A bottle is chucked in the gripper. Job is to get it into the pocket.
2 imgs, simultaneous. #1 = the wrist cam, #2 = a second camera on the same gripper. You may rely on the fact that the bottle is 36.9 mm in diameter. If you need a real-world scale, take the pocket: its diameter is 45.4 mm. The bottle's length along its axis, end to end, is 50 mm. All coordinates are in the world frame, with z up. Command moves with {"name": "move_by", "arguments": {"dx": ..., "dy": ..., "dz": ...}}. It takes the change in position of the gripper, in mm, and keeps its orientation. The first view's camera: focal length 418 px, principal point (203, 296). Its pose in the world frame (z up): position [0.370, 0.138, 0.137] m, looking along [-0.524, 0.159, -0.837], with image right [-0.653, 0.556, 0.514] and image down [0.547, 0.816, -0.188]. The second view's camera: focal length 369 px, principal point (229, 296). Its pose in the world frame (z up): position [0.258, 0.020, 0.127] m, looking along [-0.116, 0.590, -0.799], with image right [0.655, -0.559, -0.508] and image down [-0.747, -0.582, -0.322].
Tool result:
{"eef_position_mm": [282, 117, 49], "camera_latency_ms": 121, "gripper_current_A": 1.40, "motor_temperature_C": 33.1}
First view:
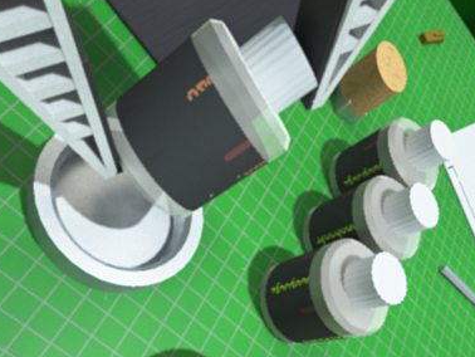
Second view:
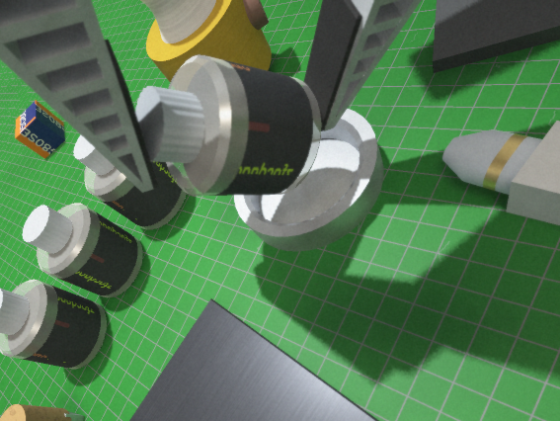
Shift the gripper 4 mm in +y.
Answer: {"name": "move_by", "arguments": {"dx": 0, "dy": 4, "dz": 0}}
